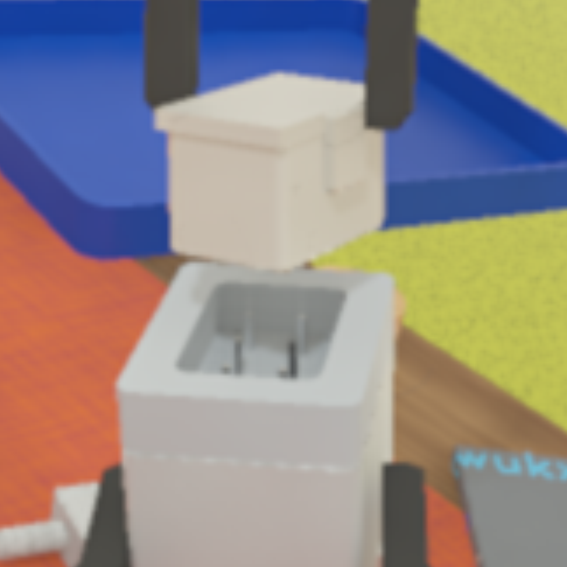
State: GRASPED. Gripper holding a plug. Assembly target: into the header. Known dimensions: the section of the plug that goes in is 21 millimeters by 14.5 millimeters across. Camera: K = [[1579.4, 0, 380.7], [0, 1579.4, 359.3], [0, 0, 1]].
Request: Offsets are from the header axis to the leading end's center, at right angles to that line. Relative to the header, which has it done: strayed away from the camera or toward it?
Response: away

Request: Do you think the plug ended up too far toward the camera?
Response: No

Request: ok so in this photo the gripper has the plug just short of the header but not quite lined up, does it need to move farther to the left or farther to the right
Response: farther to the left

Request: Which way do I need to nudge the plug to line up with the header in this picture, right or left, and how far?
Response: Left, 1.9 mm

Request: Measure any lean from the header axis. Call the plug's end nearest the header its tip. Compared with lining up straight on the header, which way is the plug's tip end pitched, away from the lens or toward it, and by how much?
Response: Toward the lens, 7°
